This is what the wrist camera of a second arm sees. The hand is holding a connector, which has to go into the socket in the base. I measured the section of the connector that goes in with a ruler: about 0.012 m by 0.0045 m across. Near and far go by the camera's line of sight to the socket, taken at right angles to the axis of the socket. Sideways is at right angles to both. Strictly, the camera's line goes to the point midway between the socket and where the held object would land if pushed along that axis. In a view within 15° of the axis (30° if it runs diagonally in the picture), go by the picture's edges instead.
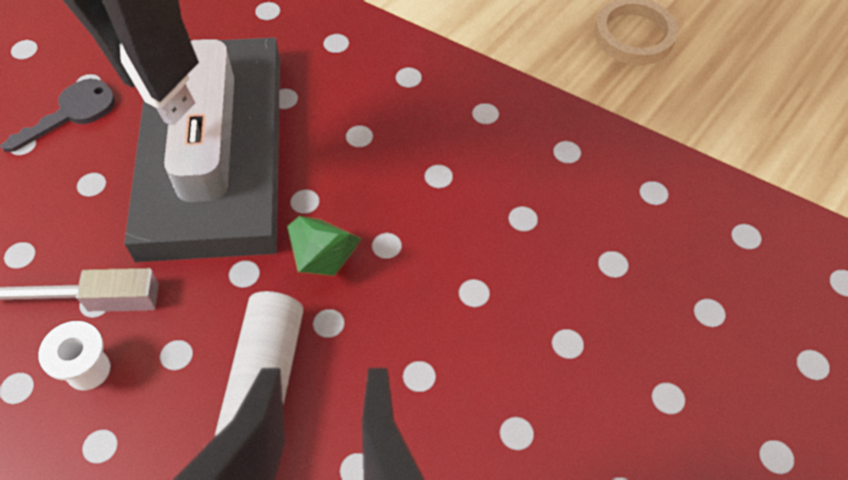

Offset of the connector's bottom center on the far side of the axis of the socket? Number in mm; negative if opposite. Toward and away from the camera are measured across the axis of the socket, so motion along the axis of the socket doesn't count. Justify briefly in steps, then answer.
Bottom at (180, 112), socket at (195, 129)
Gap along the axis ≈ 11.5 mm
Pushed straight in, it lands at (188, 133)
Its miss has a component of 1.9 px to the near side
Scale that way ≈ 2.15 px/mm
Offset = 1.9 / 2.15 = 0.9 mm
Answer: -0.9
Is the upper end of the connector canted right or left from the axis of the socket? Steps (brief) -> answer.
Bottom at (180, 112)
10 mm back along its center line: (170, 93)
If it were straight, that would be at (173, 93)
The difference has a component of 3.2 px left
At about 3.06 px/mm, that's 3.2 / 3.06 = 1.0 mm
Its upper end leans asin(1.0 / 10) = 6° that way, so its bottom points right
Answer: left
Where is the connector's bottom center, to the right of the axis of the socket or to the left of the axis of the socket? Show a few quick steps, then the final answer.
Bottom at (180, 112), socket at (195, 129)
Gap along the axis ≈ 11.5 mm
Pushed straight in, it lands at (188, 133)
Its miss has a component of 8.2 px left
Scale that way ≈ 2.86 px/mm
Offset = 8.2 / 2.86 = 2.9 mm
Answer: left
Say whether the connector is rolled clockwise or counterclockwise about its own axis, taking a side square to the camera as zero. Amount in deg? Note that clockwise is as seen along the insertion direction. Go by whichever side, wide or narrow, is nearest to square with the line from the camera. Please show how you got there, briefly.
Across its bottom, its midline runs from (168, 124) to (191, 100)
Square to the camera, that would run from (164, 120) to (196, 104)
So it's rolled about 26° counterclockwise
Answer: counterclockwise, 26°
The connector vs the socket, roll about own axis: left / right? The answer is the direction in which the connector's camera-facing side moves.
left
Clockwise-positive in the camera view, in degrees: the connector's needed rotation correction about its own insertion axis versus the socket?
-38°
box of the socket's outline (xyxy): [186, 115, 203, 143]
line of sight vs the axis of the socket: 41°
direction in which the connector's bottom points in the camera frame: [0.10, 0.51, 0.85]
